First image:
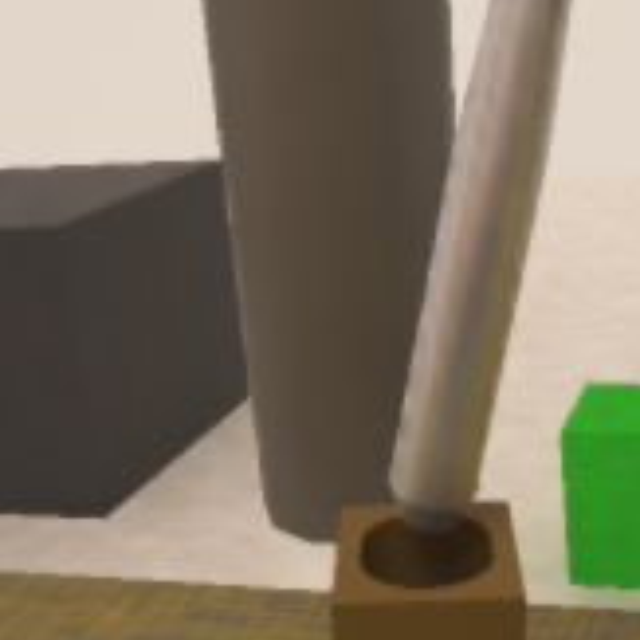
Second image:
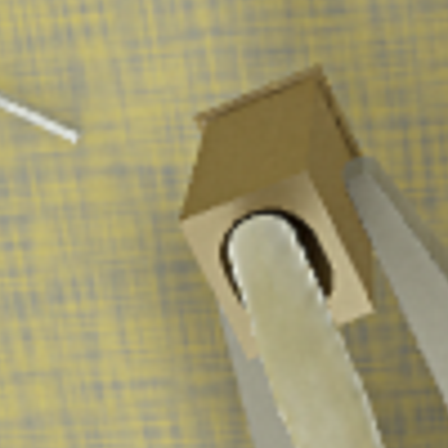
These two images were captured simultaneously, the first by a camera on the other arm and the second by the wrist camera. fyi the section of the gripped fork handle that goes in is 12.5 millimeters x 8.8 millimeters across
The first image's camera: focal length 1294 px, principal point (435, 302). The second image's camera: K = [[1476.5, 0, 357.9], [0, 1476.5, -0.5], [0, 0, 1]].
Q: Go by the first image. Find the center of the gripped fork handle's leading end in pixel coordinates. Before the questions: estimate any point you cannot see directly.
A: (426, 515)
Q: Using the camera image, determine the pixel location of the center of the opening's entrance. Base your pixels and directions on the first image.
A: (426, 548)
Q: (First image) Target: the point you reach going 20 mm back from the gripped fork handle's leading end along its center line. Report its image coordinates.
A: (461, 339)
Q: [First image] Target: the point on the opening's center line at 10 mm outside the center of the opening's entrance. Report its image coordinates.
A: (423, 457)
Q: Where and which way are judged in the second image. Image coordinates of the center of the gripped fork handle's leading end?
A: (263, 246)
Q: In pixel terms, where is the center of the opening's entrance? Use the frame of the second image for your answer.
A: (277, 267)
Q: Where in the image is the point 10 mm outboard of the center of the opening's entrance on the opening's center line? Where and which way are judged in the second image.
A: (272, 303)
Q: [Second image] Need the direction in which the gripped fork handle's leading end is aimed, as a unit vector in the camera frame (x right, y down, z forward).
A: [-0.21, -0.25, 0.95]
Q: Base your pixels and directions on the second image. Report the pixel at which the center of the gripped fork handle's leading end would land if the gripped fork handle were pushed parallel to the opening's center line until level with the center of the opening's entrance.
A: (264, 240)
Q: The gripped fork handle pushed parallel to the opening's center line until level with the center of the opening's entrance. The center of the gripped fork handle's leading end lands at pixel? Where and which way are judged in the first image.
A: (426, 530)
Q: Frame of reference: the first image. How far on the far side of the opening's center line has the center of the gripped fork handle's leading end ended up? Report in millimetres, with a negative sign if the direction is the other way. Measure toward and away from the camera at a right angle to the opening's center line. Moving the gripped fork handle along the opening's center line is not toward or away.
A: 4
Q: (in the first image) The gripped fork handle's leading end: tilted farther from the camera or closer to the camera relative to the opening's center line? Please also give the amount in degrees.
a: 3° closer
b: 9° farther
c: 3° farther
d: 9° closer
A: c
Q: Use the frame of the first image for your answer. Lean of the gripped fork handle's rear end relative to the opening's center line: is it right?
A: Yes
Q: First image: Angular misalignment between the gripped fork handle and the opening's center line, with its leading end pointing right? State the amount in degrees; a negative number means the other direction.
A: -12
